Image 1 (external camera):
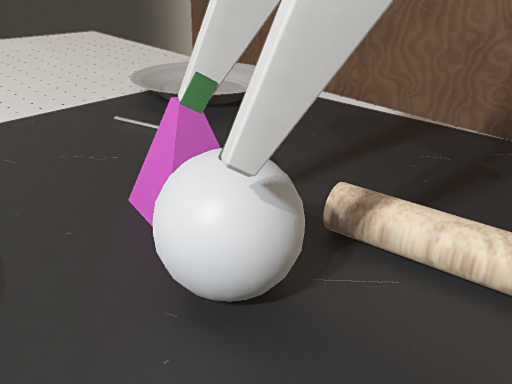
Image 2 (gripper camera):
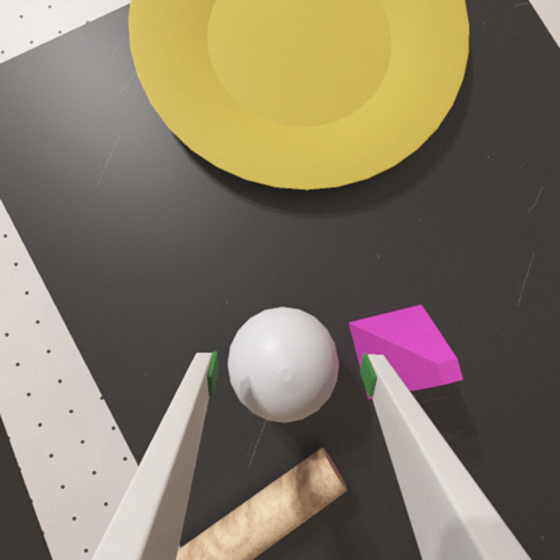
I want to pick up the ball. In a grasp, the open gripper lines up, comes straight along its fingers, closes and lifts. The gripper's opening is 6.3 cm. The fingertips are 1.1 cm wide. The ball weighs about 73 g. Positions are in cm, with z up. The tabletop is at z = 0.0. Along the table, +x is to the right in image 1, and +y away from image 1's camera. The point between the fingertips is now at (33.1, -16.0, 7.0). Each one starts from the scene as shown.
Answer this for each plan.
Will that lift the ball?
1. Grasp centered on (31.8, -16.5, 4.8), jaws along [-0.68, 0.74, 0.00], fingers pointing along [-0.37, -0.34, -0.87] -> No.
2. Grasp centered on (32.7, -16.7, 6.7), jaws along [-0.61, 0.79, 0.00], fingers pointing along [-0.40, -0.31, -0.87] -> No.
